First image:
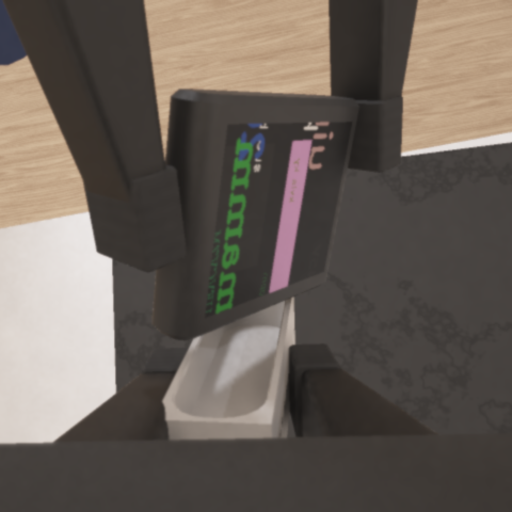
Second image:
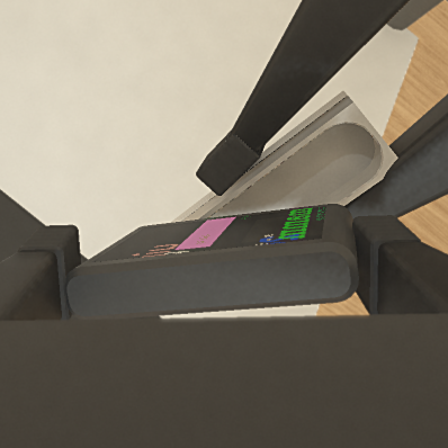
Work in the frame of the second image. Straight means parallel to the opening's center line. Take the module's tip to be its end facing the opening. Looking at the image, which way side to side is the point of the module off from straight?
Right
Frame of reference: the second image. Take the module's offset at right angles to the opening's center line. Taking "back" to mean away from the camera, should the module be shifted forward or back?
forward
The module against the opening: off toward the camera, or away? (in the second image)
away
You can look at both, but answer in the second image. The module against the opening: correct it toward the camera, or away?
toward the camera
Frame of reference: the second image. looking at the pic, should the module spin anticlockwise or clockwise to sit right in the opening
anticlockwise
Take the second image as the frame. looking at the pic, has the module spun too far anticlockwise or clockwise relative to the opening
clockwise
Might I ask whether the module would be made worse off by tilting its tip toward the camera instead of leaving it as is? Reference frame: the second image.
No
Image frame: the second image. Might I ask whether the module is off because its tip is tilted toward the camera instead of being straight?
No
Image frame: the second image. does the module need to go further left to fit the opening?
no
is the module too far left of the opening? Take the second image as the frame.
yes
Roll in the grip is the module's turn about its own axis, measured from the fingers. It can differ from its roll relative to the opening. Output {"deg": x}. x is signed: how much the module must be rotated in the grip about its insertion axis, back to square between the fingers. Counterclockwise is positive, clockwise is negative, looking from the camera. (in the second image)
{"deg": -7}
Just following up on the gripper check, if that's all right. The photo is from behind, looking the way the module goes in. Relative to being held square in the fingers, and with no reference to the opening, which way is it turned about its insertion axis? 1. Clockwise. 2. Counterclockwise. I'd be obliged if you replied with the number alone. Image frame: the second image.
2
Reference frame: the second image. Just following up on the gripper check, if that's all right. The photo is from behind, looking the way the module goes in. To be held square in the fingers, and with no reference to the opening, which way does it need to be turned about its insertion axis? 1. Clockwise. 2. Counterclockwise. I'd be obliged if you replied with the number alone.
1
